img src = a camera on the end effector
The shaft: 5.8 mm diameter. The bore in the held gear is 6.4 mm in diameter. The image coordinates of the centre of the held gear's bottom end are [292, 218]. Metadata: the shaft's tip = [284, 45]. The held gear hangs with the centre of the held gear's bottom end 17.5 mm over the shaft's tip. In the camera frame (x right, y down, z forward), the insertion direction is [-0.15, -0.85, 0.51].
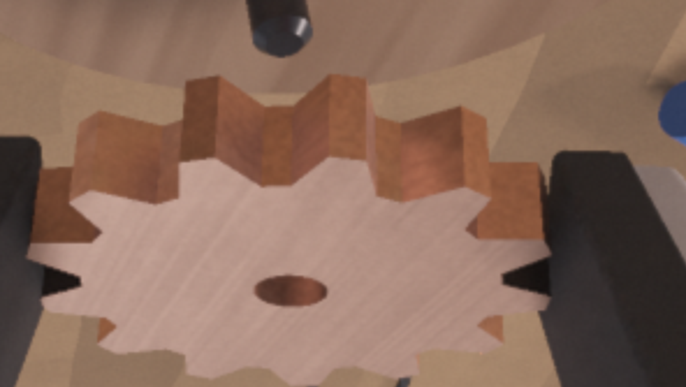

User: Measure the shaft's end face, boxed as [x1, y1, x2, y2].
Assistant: [265, 32, 303, 57]
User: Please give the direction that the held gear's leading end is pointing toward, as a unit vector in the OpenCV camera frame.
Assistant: [0.02, -0.89, 0.46]
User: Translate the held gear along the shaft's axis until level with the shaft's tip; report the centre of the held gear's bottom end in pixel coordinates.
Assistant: [265, 65]
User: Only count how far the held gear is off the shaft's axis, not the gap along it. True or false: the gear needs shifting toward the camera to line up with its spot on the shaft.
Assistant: True
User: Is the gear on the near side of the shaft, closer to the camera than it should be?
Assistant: No
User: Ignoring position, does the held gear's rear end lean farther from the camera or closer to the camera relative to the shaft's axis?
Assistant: Farther
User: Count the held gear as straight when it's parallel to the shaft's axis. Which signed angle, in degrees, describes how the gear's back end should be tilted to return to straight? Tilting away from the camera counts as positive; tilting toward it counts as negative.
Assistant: -3°
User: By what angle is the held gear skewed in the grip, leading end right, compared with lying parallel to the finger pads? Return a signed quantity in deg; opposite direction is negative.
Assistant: 0
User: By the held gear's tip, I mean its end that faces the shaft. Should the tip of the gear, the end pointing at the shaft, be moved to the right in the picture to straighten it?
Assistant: No
